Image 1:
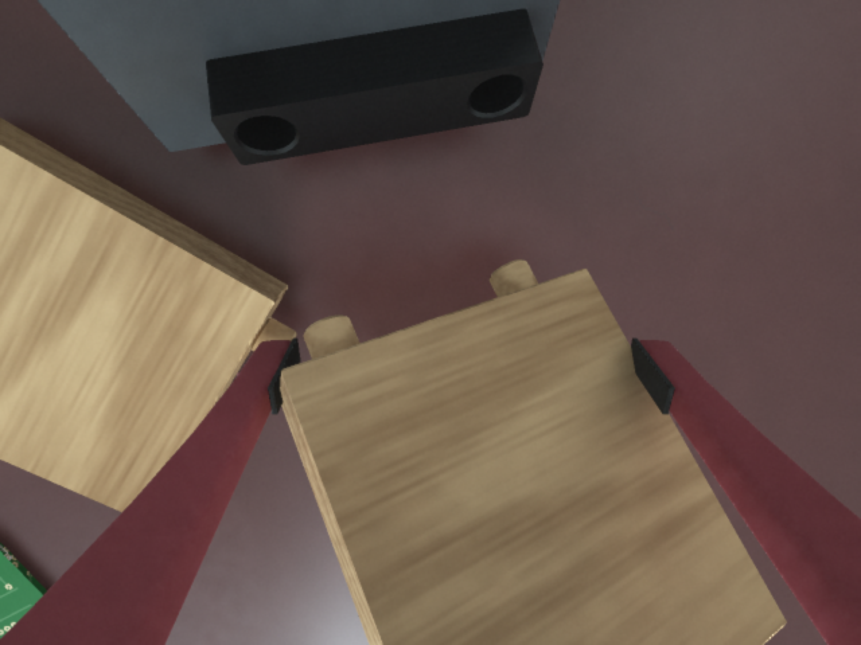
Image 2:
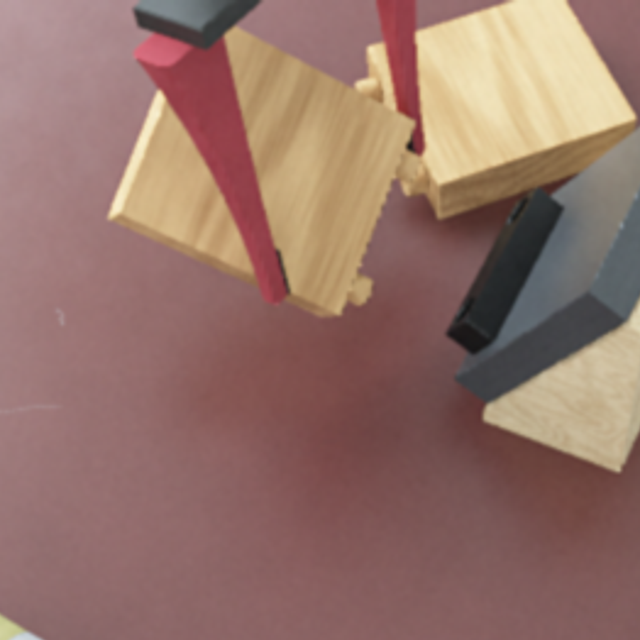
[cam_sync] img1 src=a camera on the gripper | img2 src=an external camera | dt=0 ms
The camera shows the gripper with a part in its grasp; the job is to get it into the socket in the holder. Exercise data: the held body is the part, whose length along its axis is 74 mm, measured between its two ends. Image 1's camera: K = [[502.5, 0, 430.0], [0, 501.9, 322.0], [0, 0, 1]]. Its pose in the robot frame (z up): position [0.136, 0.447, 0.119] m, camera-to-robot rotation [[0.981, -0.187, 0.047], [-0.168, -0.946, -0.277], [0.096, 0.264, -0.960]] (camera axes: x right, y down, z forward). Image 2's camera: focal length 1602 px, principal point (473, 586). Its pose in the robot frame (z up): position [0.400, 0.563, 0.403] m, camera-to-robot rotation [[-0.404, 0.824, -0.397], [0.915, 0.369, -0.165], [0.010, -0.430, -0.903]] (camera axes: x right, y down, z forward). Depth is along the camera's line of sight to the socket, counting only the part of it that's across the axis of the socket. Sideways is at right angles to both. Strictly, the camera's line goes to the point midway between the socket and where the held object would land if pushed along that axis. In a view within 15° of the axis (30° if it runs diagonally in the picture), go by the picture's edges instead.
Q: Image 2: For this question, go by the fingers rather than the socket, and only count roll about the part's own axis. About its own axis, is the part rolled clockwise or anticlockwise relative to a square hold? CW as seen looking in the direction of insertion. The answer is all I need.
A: Clockwise

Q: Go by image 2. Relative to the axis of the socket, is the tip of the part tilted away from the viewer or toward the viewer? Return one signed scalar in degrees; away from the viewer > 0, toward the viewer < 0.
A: +8

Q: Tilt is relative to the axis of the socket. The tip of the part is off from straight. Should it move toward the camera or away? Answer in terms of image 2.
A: toward

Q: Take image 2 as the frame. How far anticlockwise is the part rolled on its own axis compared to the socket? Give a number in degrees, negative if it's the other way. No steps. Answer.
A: -18

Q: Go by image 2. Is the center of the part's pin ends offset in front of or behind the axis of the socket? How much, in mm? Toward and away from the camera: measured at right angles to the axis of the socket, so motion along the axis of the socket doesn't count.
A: 13.9 mm behind

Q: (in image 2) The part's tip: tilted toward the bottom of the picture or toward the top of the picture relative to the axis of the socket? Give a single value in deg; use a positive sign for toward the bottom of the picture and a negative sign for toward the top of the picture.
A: -10

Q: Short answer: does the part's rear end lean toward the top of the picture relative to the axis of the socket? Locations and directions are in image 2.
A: No
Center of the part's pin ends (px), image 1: (423, 294)
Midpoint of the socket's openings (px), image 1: (383, 116)
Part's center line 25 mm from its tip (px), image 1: (481, 419)
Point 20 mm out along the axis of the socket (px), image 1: (405, 226)
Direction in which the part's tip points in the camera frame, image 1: [-0.41, -0.88, 0.24]
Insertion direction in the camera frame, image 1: [-0.19, -0.95, 0.24]
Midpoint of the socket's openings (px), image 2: (491, 259)
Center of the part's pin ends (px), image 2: (390, 232)
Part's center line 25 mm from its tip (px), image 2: (314, 194)
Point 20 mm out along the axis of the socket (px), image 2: (436, 217)
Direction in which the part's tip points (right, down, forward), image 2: [0.85, 0.34, 0.41]
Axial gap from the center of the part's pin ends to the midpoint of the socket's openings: 25.8 mm
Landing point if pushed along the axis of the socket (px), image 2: (460, 284)
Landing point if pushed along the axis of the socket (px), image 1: (398, 173)
